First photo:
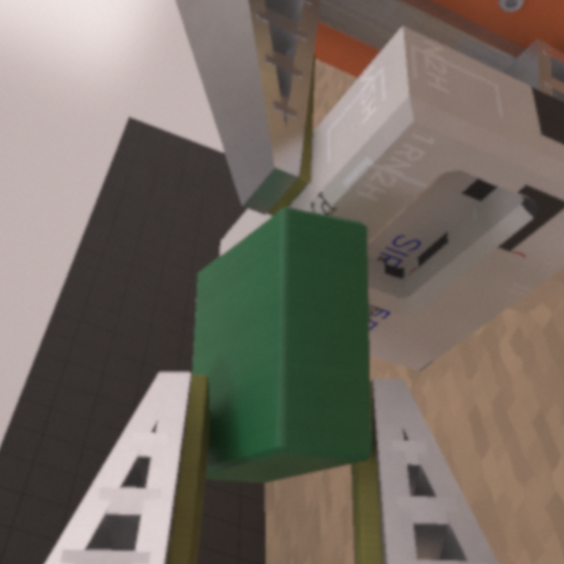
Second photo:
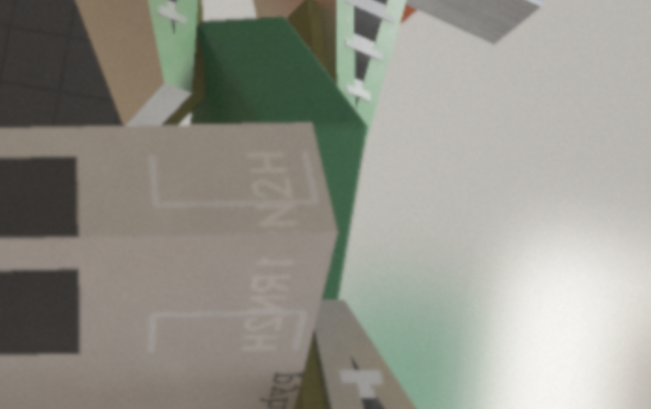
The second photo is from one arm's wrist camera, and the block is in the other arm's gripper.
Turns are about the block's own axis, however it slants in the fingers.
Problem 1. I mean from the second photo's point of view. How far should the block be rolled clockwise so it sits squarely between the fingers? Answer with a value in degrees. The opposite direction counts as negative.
+26

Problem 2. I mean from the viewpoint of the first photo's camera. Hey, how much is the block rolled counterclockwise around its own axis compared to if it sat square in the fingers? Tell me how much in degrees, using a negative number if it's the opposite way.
-26

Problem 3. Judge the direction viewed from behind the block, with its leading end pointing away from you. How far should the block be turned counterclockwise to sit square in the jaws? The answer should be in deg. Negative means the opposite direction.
+26

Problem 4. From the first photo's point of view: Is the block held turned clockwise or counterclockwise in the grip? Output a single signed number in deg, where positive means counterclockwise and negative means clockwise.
-26
